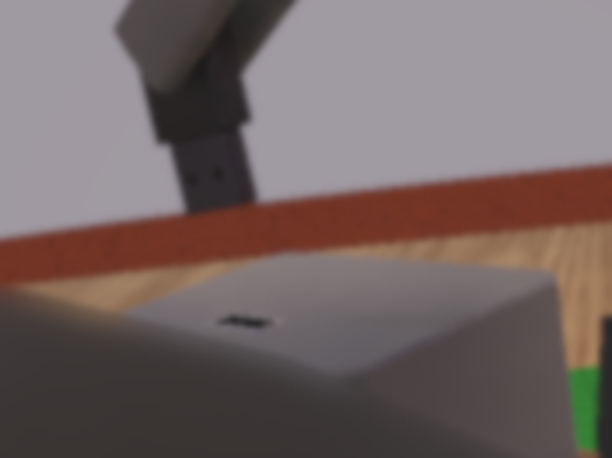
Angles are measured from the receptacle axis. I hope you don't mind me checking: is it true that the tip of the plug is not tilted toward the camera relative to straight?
No
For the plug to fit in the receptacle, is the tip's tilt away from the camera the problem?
No
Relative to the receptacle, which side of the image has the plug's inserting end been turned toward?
Right
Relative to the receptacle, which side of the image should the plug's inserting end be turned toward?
Left
